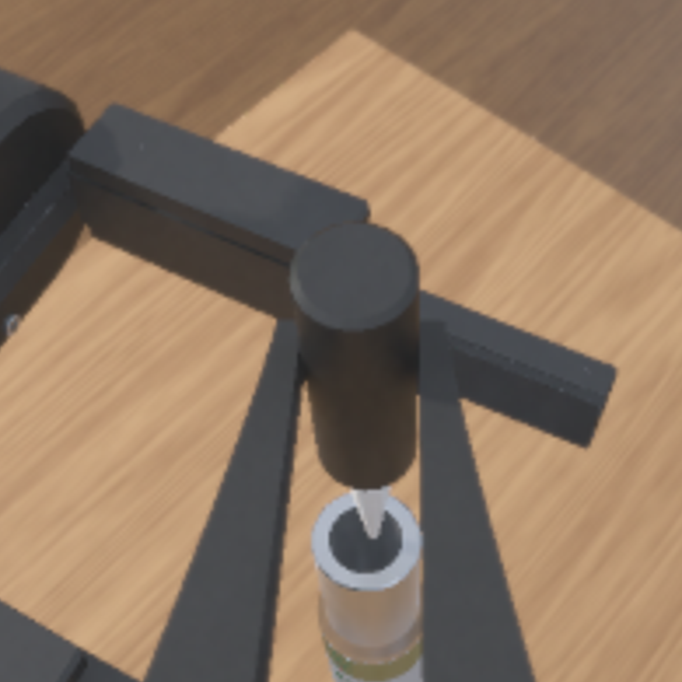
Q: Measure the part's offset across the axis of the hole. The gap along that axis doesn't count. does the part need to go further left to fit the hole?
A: yes
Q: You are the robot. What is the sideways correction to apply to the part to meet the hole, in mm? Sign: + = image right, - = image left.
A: -1.5 mm
